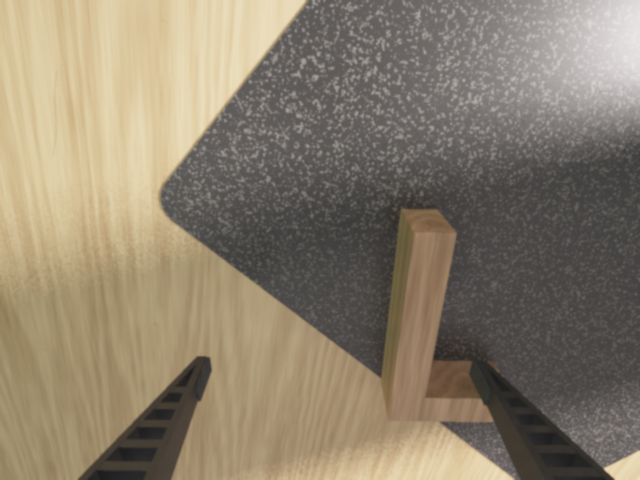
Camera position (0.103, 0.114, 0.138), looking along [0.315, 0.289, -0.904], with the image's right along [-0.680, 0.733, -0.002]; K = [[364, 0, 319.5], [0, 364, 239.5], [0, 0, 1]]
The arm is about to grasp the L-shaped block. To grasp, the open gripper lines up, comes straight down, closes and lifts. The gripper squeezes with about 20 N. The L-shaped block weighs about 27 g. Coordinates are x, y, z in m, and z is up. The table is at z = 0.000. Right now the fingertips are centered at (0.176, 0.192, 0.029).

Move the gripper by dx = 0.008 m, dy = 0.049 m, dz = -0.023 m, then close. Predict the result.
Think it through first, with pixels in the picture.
Open fingertips: (295, 388) and (500, 391)
Their height above the table: 0.006 m
Way in: clear.
The fingers overlap it by 0.017 m from their tips.
They only catch its edge, so the first finger pushes it aside.
Answer: A finger catches its edge, and pushes it aside.
